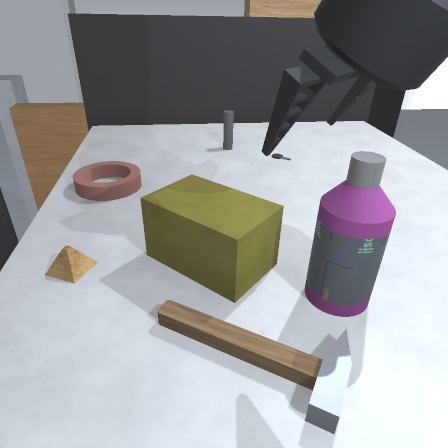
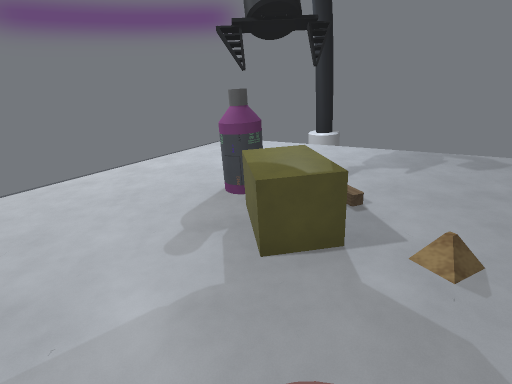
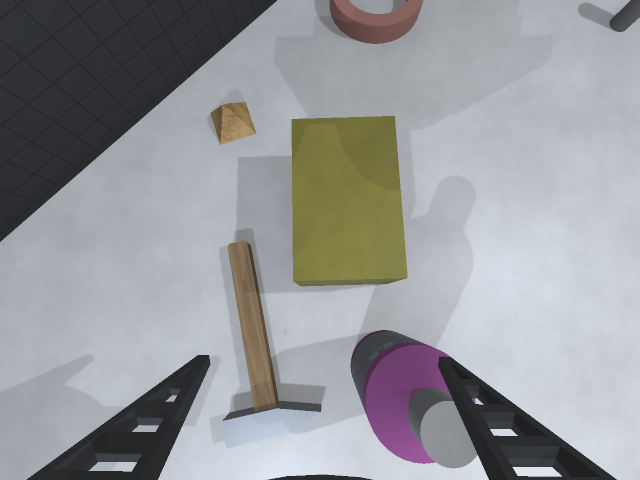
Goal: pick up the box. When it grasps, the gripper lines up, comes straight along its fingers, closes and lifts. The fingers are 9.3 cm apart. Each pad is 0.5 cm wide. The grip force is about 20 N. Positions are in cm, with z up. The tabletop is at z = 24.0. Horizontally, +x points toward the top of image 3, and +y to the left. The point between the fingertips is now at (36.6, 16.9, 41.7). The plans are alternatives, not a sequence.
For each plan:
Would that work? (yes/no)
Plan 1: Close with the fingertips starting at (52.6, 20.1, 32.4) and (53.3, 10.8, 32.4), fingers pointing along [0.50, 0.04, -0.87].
no
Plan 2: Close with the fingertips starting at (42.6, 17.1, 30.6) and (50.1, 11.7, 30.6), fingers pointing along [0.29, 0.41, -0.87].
no
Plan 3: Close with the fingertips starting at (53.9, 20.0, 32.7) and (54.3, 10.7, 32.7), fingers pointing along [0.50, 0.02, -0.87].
no
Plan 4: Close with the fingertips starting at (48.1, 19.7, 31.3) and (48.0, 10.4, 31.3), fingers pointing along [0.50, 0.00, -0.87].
yes
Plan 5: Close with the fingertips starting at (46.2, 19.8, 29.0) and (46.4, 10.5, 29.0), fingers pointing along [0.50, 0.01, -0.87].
yes
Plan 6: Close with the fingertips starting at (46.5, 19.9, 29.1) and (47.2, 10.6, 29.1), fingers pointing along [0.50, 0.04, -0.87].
yes
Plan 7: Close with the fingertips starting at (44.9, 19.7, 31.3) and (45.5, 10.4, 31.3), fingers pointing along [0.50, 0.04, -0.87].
yes
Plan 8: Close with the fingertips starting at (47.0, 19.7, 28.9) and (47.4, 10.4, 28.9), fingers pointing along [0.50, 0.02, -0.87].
yes
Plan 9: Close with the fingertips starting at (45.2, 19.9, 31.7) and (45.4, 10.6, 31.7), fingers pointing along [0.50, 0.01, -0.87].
yes
